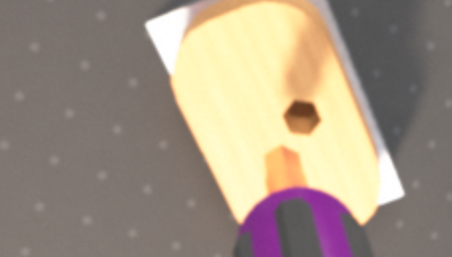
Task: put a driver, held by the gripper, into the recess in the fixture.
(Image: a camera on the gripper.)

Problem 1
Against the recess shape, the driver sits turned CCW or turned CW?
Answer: CW

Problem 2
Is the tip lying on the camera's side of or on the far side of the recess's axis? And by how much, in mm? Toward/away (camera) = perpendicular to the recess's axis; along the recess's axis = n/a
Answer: 5.2 mm to the far side

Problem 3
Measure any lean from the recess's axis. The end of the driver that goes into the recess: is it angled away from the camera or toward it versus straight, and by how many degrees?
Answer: Away from the camera, 2°

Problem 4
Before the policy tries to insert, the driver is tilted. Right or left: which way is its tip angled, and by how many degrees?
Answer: Left, 5 degrees

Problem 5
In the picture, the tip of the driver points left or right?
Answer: left
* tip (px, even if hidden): (281, 162)
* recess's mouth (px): (301, 118)
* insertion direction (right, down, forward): [-0.07, -0.56, 0.82]
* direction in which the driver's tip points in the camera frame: [-0.16, -0.53, 0.83]
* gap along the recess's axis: 9.6 mm
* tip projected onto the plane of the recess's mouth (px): (282, 142)
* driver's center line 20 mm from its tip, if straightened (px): (280, 209)
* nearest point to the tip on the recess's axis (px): (302, 137)
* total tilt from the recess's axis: 5 degrees
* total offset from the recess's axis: 6.5 mm
